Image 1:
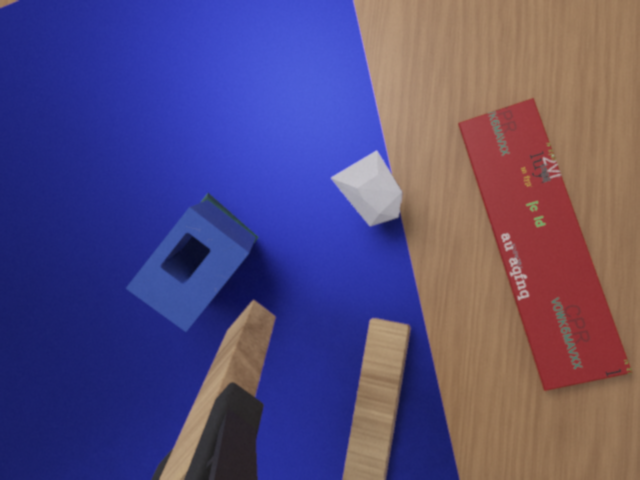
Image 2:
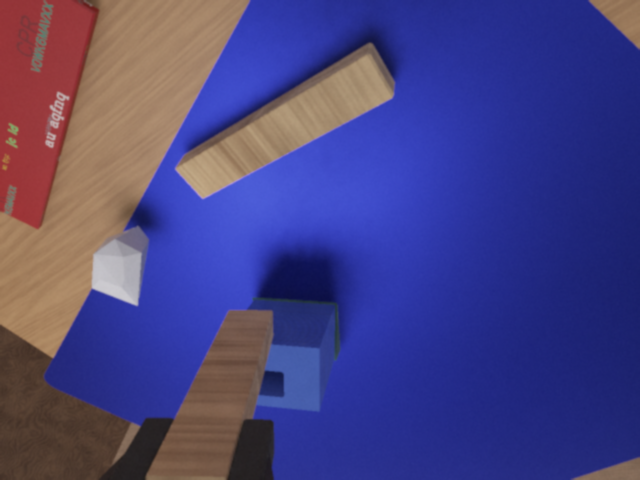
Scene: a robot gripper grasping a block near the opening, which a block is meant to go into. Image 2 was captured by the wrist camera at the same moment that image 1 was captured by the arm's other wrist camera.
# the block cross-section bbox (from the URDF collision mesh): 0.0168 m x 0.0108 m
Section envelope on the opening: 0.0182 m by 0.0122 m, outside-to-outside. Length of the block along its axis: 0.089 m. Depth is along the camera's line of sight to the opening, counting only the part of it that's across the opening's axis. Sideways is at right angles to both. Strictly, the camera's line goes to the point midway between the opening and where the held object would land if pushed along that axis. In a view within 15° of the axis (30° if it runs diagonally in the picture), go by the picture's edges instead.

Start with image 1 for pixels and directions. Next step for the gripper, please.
Swing the block's tail end 8° toward the camera, pivoting on its tip. Move the block 3.45 cm left and 0.63 cm toward the camera. Then guide it straight in.
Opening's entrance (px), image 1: [185, 258]
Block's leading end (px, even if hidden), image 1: [251, 323]
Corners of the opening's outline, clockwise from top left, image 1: [187, 231], [211, 250], [184, 285], [159, 266]
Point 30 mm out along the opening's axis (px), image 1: [168, 274]
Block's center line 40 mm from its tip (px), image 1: [231, 378]
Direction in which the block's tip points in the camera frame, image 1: [0.02, -0.26, 0.97]
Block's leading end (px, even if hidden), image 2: [251, 322]
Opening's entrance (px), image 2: [263, 383]
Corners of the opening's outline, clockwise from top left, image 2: [242, 368], [283, 372], [284, 397], [243, 393]
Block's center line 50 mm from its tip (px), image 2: [224, 396]
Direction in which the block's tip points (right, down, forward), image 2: [0.02, -0.26, 0.97]
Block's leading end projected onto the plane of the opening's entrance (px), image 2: [262, 306]
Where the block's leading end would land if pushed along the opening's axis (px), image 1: [254, 311]
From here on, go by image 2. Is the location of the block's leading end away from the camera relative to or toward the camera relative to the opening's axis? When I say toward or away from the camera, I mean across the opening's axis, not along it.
Toward
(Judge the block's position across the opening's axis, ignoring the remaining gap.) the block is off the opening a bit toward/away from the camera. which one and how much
toward, 30.9 mm
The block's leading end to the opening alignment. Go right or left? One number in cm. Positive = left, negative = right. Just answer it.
-1.66
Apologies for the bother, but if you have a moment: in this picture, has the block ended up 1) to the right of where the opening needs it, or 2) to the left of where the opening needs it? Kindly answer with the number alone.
2
